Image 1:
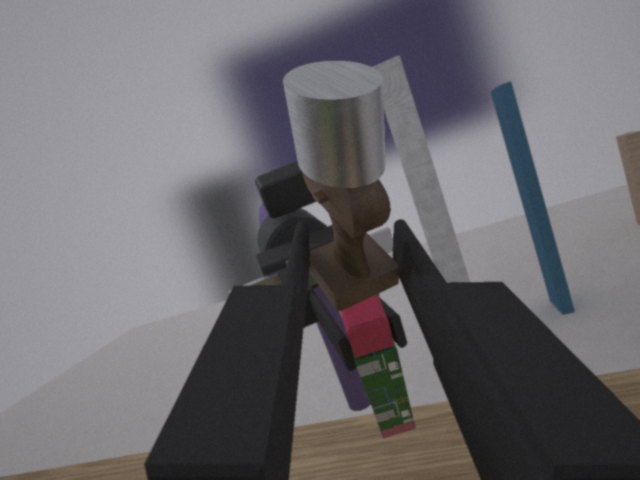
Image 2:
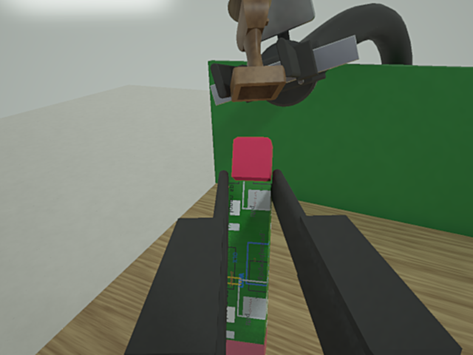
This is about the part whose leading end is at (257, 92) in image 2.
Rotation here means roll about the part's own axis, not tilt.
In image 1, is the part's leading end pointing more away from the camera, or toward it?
away

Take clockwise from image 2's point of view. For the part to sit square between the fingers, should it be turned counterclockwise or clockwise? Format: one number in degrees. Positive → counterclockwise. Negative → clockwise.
26

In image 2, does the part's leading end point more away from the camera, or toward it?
toward

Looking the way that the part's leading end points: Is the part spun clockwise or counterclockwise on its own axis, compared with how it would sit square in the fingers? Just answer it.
counterclockwise
